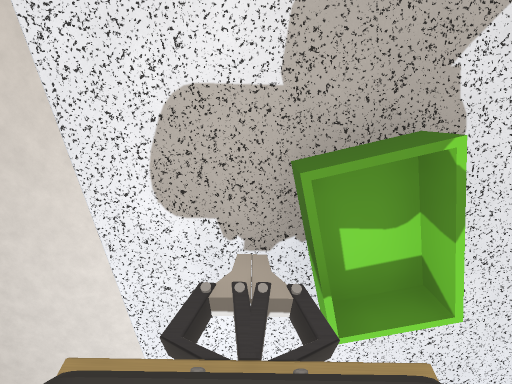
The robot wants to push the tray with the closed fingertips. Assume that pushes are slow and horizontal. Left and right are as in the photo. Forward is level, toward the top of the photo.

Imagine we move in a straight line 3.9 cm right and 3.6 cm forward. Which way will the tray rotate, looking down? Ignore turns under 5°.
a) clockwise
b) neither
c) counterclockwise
a
